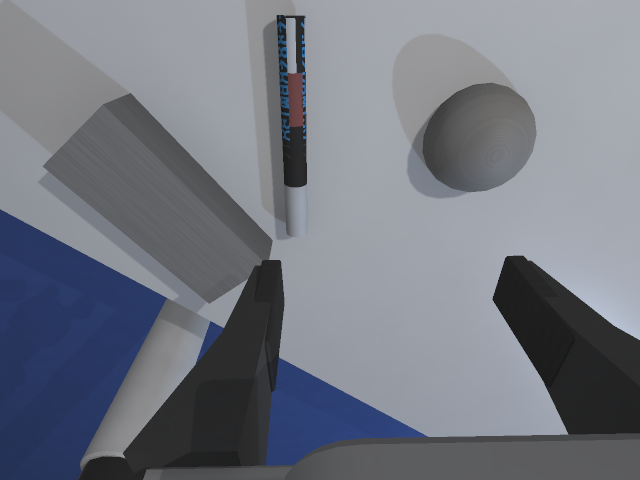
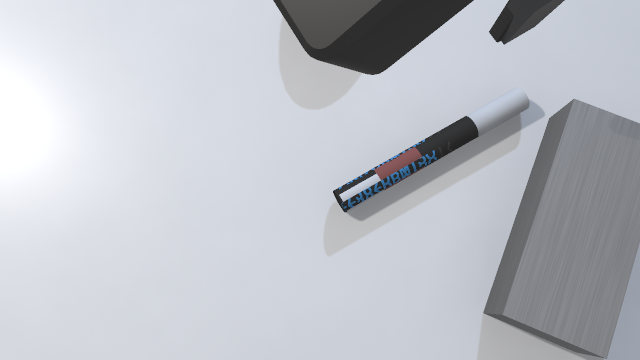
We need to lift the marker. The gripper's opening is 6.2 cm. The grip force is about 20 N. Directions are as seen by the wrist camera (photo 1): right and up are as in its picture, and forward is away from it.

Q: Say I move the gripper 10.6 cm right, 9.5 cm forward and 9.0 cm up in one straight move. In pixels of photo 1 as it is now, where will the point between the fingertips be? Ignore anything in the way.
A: (547, 98)

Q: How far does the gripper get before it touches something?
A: All the way

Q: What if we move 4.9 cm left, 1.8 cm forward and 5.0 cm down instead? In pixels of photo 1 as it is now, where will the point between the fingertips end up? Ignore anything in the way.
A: (234, 421)

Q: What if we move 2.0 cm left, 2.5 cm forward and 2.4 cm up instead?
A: (320, 204)

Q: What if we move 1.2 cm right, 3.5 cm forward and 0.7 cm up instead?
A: (404, 251)

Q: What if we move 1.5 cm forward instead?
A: (380, 275)

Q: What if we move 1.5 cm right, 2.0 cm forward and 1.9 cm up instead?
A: (422, 217)
